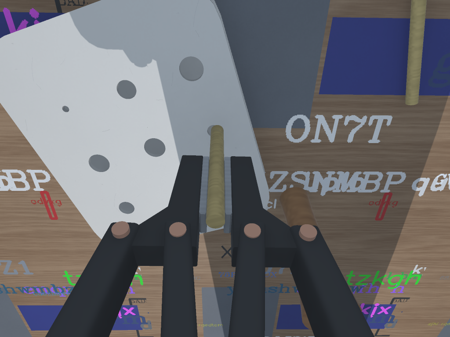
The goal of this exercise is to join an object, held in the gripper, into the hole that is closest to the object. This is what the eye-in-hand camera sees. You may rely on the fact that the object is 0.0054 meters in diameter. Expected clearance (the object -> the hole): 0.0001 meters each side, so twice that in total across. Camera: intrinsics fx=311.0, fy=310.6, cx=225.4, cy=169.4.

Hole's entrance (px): [213, 130]
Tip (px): [217, 130]
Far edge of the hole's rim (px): [213, 136]
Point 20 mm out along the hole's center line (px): [212, 153]
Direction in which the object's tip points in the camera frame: [-0.01, -0.57, 0.82]
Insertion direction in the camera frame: [-0.01, -0.54, 0.84]
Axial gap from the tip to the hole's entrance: 5.1 mm
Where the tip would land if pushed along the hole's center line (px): [217, 125]
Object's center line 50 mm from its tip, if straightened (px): [215, 205]
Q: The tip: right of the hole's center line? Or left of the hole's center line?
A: Right
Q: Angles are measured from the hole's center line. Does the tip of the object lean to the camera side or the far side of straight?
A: It leans to the camera side, by 2.4°.
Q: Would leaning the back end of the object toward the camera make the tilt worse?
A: No
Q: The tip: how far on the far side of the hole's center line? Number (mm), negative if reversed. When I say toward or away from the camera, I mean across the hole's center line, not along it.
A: -2.6
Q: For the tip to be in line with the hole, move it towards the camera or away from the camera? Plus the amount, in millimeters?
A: Away, 2.6 mm
